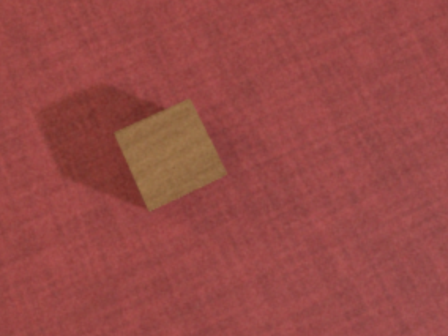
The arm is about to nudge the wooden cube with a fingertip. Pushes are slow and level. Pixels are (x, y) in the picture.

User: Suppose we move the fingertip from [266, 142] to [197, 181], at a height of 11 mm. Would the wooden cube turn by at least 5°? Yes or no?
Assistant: Yes
